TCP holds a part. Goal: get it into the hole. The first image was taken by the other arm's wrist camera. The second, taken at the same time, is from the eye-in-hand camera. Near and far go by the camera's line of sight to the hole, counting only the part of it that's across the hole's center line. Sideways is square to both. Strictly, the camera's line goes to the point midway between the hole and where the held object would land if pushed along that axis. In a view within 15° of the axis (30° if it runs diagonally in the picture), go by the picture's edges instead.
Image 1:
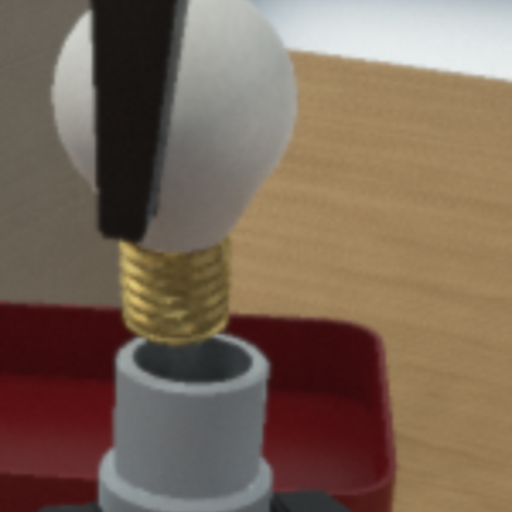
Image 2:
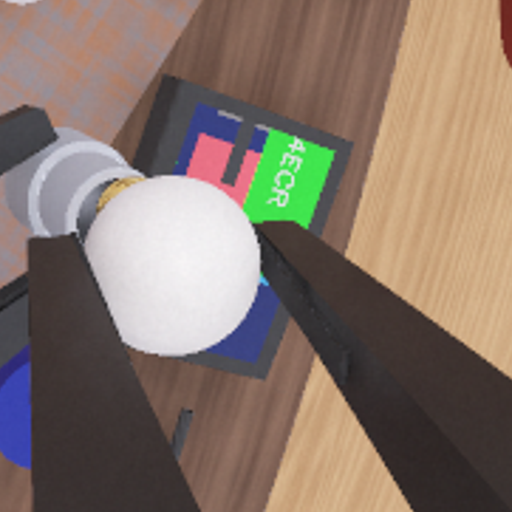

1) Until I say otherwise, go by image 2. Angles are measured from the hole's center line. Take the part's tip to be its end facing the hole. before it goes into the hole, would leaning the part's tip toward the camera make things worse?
no
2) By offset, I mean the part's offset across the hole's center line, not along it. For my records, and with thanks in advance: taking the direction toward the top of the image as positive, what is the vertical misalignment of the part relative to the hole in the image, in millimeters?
+2.3 mm
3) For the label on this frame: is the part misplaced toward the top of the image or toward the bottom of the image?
Top
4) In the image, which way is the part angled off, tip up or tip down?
Tip up
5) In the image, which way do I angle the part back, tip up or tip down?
Tip down
